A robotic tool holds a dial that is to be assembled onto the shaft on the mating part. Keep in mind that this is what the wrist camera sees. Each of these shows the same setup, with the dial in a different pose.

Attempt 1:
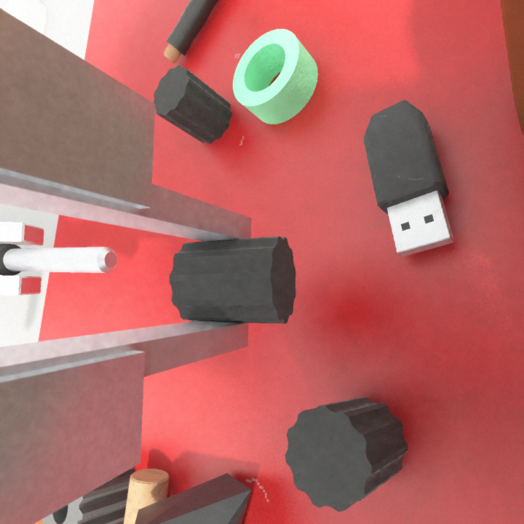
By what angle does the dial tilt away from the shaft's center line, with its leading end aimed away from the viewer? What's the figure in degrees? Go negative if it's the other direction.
-3
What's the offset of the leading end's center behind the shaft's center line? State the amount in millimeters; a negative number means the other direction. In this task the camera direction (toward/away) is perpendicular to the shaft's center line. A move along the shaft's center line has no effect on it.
+0.7
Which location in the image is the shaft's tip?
(110, 259)
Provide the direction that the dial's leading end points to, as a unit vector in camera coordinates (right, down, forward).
[-0.94, 0.04, 0.35]

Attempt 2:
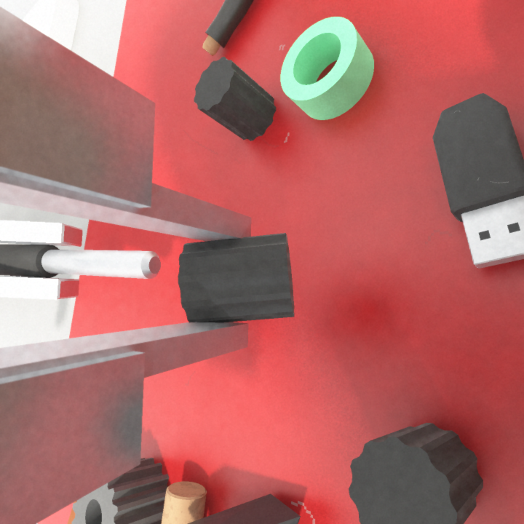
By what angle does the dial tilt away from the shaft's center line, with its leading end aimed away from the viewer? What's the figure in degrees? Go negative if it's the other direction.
-19
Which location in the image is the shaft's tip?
(155, 265)
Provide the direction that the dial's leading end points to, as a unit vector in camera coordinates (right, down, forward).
[-0.99, 0.10, 0.11]

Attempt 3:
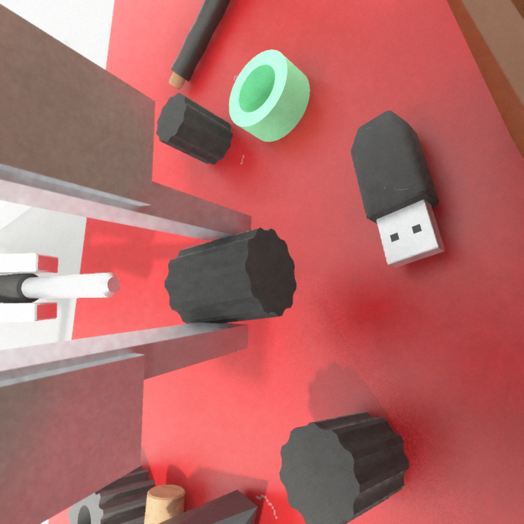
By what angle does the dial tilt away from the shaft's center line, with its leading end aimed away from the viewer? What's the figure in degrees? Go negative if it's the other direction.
+6
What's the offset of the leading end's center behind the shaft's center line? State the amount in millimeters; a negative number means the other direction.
+0.8
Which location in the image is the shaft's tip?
(113, 284)
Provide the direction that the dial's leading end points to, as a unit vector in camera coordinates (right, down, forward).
[-0.81, 0.18, 0.56]

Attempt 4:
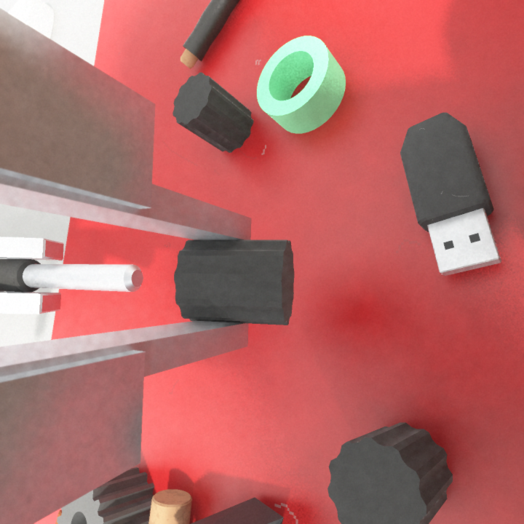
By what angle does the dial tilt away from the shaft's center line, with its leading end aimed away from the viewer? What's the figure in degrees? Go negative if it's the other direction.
-11
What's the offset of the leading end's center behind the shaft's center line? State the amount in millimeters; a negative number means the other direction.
-0.1
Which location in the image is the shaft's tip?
(137, 278)
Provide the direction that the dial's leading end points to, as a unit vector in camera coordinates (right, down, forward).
[-0.98, -0.01, 0.22]
